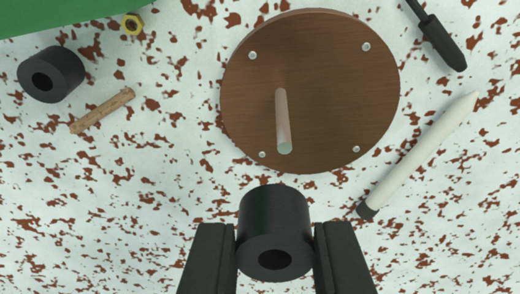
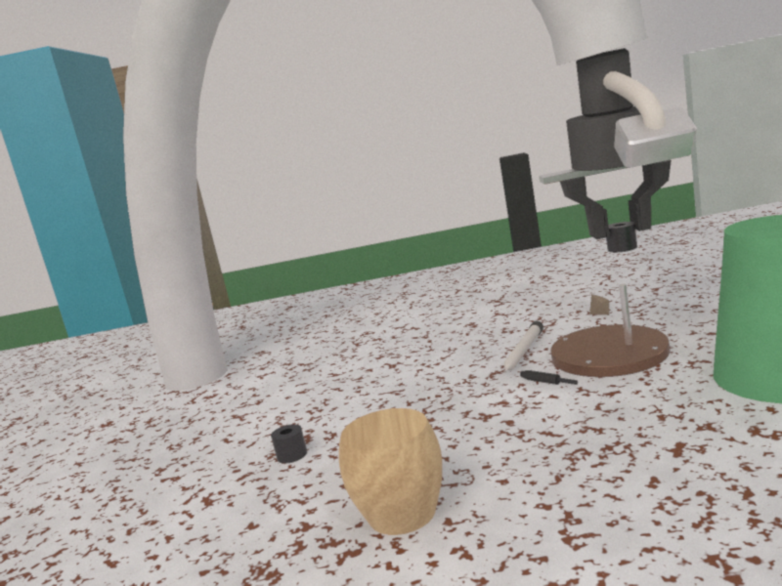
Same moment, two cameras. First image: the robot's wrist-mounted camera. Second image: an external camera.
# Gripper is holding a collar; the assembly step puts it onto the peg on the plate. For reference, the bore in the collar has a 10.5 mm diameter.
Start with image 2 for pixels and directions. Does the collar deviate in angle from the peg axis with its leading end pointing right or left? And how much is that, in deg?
right, 1 degree
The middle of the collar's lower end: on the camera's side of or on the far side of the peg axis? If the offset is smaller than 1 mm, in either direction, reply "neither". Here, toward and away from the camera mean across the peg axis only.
far side
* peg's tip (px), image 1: (284, 148)
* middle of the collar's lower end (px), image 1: (273, 208)
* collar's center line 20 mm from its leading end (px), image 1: (274, 256)
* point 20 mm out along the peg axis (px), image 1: (287, 178)
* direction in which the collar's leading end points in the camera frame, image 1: [0.02, -0.59, 0.81]
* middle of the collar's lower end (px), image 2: (622, 249)
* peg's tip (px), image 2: (622, 284)
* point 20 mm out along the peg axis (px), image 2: (620, 262)
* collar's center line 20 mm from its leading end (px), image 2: (619, 226)
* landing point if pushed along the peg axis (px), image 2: (626, 282)
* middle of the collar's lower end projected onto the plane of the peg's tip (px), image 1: (272, 159)
